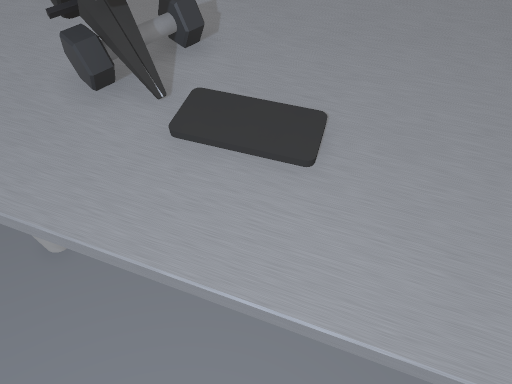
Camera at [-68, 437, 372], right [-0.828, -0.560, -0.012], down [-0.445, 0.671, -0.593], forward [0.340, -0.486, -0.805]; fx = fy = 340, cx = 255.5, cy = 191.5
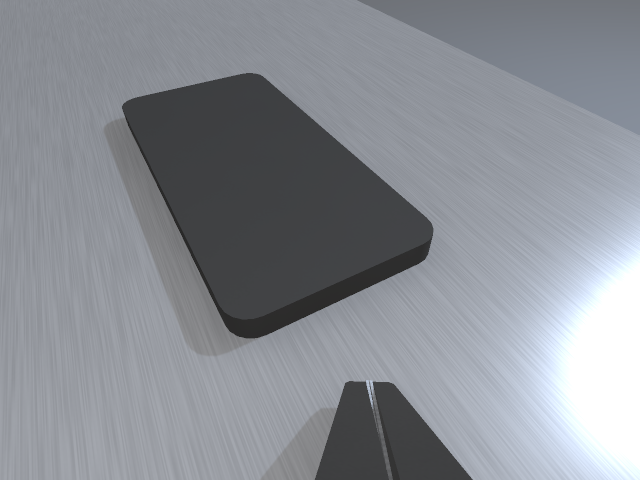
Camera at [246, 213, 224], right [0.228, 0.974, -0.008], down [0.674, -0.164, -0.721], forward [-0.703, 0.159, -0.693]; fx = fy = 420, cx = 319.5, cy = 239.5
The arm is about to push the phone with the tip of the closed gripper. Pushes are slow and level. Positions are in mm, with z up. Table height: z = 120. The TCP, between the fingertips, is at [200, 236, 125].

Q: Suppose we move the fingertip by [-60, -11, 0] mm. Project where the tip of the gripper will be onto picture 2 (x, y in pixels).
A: [285, 235]

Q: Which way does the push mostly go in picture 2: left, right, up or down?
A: up

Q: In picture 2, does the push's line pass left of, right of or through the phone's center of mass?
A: Through it

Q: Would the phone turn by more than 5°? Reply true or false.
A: false
